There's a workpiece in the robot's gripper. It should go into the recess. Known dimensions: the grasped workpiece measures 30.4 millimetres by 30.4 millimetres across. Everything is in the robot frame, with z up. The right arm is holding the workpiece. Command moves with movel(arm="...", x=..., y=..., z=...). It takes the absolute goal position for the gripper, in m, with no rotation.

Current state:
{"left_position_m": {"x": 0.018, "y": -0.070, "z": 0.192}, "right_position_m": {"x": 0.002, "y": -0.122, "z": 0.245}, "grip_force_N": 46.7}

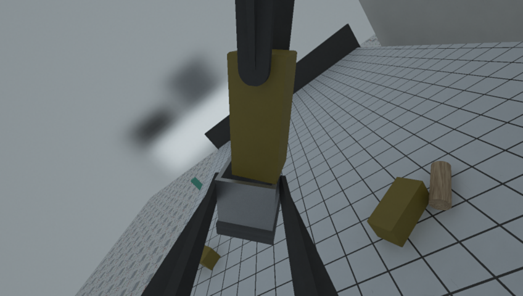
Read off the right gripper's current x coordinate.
0.002
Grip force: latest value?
46.7 N
